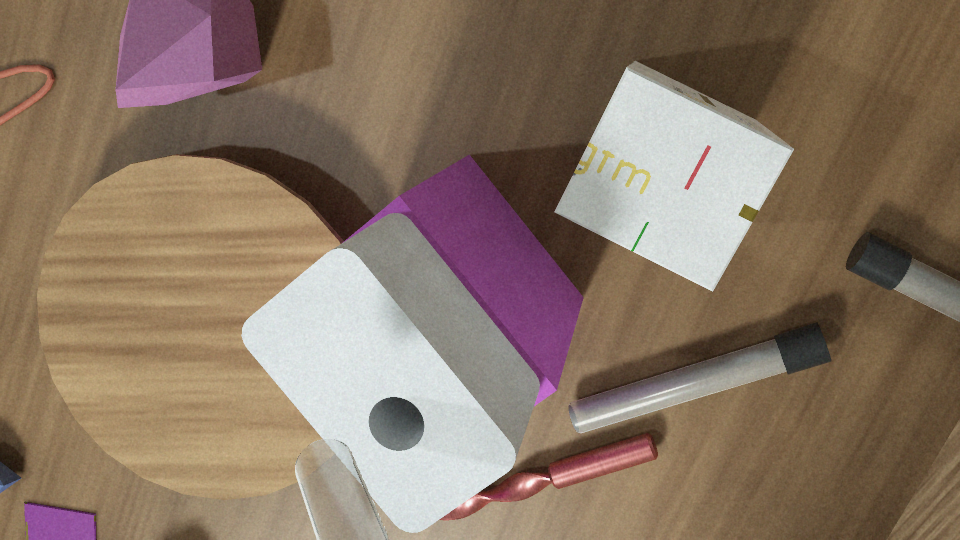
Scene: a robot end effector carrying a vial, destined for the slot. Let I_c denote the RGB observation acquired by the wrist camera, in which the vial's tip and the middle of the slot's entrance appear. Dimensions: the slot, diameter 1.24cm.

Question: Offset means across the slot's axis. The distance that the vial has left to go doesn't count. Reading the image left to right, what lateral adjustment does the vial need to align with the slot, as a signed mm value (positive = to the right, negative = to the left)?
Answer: +8.5 mm
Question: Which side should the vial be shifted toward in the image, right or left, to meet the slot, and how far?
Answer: Right, 8.5 mm
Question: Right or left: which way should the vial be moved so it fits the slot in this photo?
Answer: right
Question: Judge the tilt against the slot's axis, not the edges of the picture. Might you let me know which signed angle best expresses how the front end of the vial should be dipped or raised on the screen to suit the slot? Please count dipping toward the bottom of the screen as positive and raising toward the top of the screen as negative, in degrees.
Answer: +9°
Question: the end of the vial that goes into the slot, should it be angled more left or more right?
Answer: right
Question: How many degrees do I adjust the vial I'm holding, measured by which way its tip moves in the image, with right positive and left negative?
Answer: 31°
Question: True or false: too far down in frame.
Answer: False
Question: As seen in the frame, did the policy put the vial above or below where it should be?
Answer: Above
